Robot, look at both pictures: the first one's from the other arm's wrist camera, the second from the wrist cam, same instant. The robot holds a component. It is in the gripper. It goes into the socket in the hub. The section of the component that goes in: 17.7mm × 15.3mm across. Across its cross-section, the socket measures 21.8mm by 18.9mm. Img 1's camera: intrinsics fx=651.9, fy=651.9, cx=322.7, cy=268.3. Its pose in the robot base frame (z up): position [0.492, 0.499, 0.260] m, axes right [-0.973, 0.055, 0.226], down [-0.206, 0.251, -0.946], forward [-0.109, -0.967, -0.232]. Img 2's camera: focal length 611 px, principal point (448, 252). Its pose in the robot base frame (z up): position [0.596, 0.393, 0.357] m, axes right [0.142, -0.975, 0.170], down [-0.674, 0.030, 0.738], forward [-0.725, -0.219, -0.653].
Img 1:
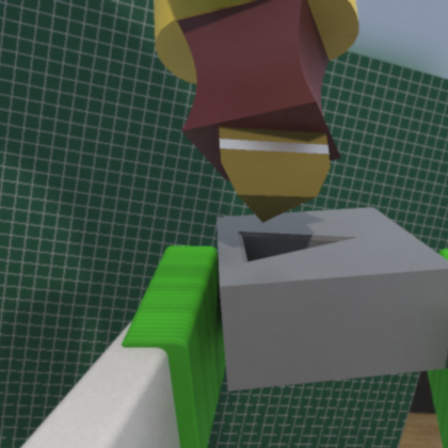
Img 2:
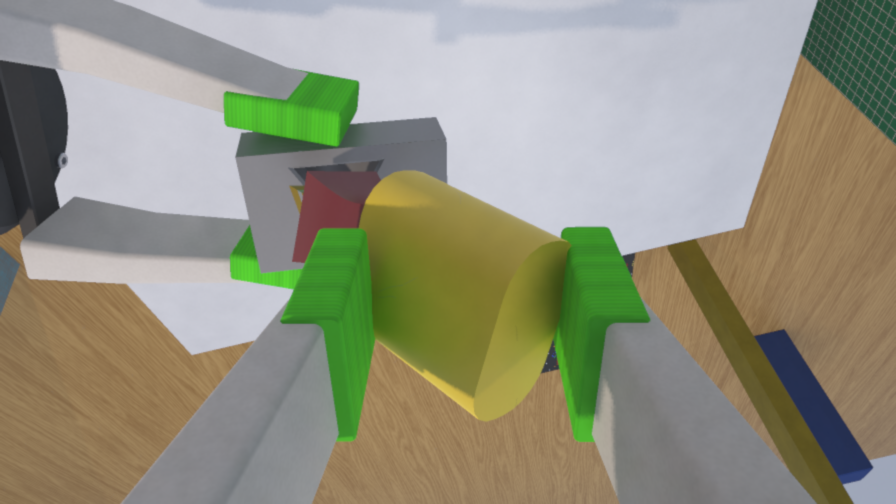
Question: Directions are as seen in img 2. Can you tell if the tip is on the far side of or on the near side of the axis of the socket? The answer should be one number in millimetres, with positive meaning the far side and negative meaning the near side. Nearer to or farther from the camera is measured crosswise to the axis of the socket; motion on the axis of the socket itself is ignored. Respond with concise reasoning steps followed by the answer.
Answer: Img 2: tip at (309, 199), socket at (339, 187)
Img 1: tip at (272, 205), socket at (280, 242)
Let g be the gap along the axis, d the offset away from img 2's camera, and s the offset to the right in img 2
s ≈ -7.7 mm
In img 2 it looks 2.4 mm out along the axis: 0.45 g + 0.89 d + 0.05 s = 2.4
In img 1 it looks 6.1 mm out along the axis: 0.97 g + 0.23 s = 6.1
Solving: g = 8.1 mm, d = -1.0 mm
Final answer: -1.0
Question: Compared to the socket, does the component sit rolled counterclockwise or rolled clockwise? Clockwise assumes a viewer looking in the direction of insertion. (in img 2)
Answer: Clockwise
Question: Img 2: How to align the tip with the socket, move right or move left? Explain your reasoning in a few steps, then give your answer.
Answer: Tip at (309, 199), socket at (339, 187)
Gap along the axis ≈ 8.1 mm
Pushed straight in, it lands at (309, 184)
Its miss has a component of 30.3 px left
Scale that way ≈ 3.94 px/mm
Offset = 30.3 / 3.94 = 7.7 mm
Final answer: Right
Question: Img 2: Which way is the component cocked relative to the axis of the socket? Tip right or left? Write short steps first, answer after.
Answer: Tip at (309, 199)
50 mm back along its center line: (451, 287)
If it were straight, that would be at (309, 330)
The difference has a component of 146.2 px right
At about 5.33 px/mm, that's 146.2 / 5.33 = 27.4 mm
Its tail end leans asin(27.4 / 50) = 33° that way, so its tip points left
Final answer: Left
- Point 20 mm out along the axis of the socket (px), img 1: (274, 127)
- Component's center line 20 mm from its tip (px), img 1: (262, 98)
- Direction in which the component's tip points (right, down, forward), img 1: [0.11, 0.95, -0.30]
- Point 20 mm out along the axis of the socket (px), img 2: (343, 226)
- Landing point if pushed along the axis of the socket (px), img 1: (275, 253)
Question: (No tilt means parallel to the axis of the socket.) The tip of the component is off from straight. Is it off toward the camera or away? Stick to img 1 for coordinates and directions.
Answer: toward
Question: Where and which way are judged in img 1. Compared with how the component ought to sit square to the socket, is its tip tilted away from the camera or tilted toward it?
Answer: Toward it
